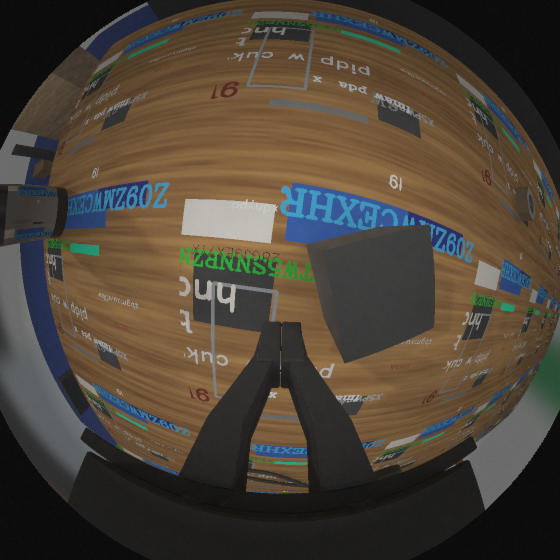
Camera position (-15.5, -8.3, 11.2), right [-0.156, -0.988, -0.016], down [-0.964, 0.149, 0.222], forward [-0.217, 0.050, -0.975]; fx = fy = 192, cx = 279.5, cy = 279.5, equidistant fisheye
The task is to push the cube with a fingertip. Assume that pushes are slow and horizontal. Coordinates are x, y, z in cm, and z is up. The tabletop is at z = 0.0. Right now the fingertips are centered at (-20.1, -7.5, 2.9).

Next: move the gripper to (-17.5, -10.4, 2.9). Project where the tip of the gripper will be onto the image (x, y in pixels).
(335, 275)

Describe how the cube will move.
It slides, and turns clockwise by about 15° (seen from above).
